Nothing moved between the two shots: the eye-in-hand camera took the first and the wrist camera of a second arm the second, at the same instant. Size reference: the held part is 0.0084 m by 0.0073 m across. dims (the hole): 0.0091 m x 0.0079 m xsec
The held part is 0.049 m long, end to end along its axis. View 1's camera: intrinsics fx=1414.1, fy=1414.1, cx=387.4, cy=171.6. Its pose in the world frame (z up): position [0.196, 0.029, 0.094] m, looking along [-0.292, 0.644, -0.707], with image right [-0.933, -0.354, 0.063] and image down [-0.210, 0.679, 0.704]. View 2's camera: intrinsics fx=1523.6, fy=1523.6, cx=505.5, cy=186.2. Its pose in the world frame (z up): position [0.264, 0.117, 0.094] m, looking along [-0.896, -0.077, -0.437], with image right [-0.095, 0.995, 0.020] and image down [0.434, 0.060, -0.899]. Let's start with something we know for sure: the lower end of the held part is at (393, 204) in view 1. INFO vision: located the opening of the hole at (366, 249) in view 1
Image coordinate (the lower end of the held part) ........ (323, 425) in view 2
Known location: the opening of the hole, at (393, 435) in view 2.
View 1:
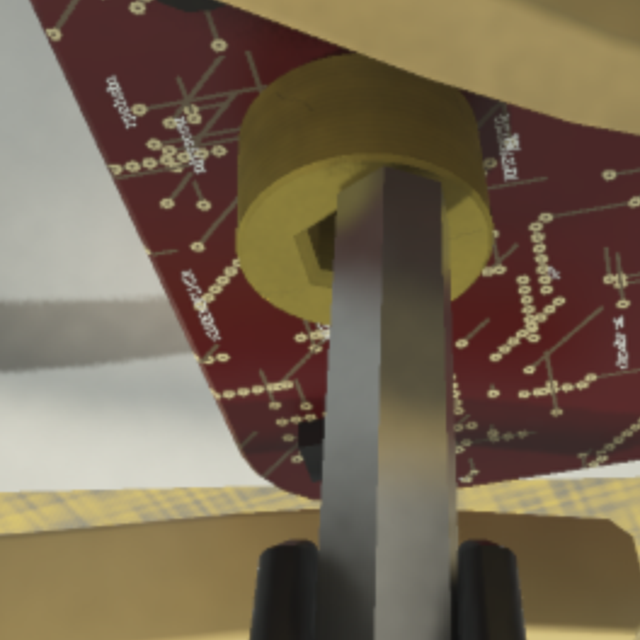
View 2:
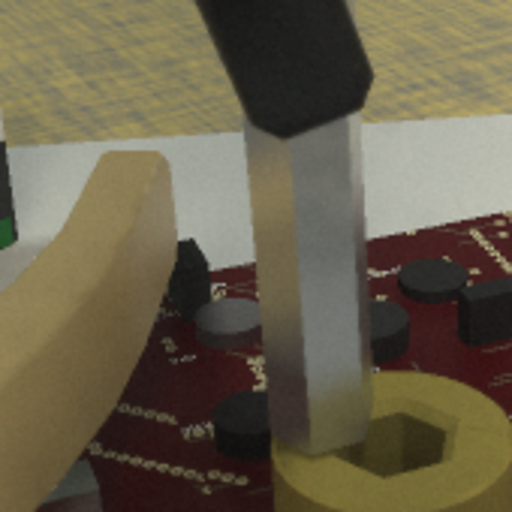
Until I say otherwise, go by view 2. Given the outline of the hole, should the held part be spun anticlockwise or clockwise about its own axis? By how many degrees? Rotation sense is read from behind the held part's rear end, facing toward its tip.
1 degree anticlockwise
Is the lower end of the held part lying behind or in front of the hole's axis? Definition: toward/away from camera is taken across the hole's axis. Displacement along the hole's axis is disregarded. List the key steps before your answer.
View 2: tip at (323, 425), hole at (393, 435)
View 1: tip at (393, 204), hole at (366, 249)
Let g be the gap along the axis, d the offset away from view 2's camera, and s the offset to the right in view 2
s ≈ -5.5 mm
In view 2 it looks 0.9 mm out along the axis: 0.82 g + 0.58 d + 0.02 s = 0.9
In view 1 it looks 2.2 mm across the axis (right is positive): 0.98 d - 0.2 s = 2.2
Solving: g = 0.4 mm, d = 1.1 mm
Answer: Behind
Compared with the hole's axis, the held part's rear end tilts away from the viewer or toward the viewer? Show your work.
If it were straight, the held part would be seen about 55° from end-on
It's seen about 51° from end-on
Its rear end leans 55 - 51 = 4° toward the viewer, so its tip points away from the viewer
Answer: Toward
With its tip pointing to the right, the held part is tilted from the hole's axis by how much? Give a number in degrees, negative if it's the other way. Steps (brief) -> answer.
Tip at (323, 425)
20 mm back along its center line: (308, 207)
If it were straight, that would be at (314, 196)
The difference has a component of 5.6 px to the left
At about 13.97 px/mm, that's 5.6 / 13.97 = 0.4 mm
Its rear end leans asin(0.4 / 20) = 1° that way, so its tip points to the right
Answer: 1
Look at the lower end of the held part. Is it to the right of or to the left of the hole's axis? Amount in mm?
5.5 mm left
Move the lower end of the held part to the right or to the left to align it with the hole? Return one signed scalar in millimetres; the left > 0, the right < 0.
-5.5
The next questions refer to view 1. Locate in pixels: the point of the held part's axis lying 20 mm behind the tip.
(391, 434)
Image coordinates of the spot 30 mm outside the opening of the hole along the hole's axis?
(392, 629)
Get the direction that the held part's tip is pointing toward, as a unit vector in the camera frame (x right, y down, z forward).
[0.01, -0.68, 0.73]
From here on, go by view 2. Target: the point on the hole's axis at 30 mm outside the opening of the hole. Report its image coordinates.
(388, 78)
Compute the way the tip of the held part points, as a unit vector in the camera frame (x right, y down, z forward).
[-0.01, 0.86, 0.51]
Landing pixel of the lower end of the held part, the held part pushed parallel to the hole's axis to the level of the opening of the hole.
(323, 429)
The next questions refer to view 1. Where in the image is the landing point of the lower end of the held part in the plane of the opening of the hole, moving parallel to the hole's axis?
(393, 199)
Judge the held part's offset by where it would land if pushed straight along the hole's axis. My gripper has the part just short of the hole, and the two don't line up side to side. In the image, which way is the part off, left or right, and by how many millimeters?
Right, 2.3 mm
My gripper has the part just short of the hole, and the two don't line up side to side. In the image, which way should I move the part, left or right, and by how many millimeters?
Left, 2.3 mm
